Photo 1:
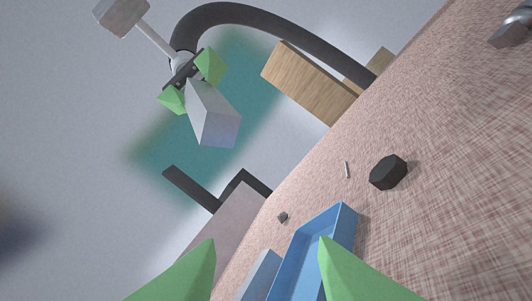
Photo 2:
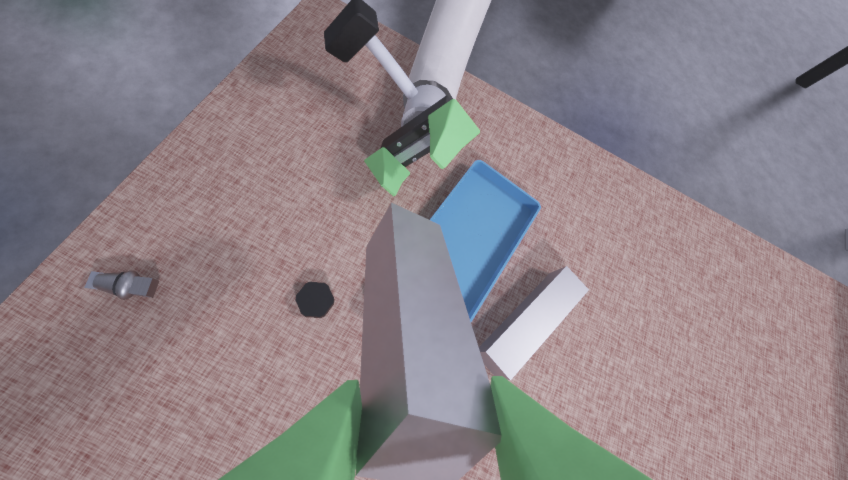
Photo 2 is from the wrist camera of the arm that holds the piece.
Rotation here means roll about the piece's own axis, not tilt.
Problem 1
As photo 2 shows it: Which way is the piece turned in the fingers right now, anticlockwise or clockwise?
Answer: clockwise
